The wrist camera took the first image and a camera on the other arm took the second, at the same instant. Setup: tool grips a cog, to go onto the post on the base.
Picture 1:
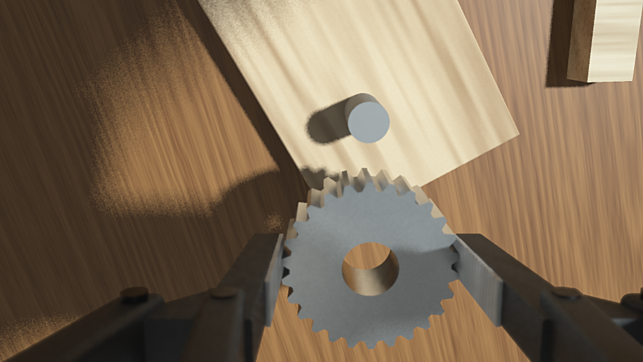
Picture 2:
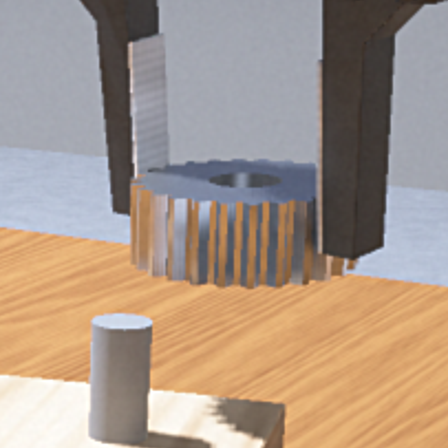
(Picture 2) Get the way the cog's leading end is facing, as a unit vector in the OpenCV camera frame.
[0.04, 0.94, 0.34]
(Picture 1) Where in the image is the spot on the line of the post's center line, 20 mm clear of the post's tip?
[376, 136]
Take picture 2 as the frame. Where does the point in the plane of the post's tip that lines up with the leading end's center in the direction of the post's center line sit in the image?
[240, 293]
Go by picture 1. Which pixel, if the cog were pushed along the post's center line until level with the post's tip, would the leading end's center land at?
[363, 236]
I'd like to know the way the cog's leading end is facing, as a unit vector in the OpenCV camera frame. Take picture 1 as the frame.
[0.00, -0.24, 0.97]
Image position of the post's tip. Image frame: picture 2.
[122, 321]
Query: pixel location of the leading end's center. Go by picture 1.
[365, 245]
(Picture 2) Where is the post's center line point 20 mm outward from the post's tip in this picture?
[125, 218]
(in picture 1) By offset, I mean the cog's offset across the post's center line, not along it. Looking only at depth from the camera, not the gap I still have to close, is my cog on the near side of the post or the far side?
It's on the far side.
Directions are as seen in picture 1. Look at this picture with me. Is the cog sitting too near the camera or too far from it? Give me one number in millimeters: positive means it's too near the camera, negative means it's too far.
-31.8 mm
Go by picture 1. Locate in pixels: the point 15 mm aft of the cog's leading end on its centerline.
[370, 267]
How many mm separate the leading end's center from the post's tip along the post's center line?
7.1 mm
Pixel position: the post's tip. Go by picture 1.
[369, 122]
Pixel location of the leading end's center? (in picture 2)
[242, 259]
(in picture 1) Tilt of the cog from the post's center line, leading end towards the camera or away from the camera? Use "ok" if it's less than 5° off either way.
ok
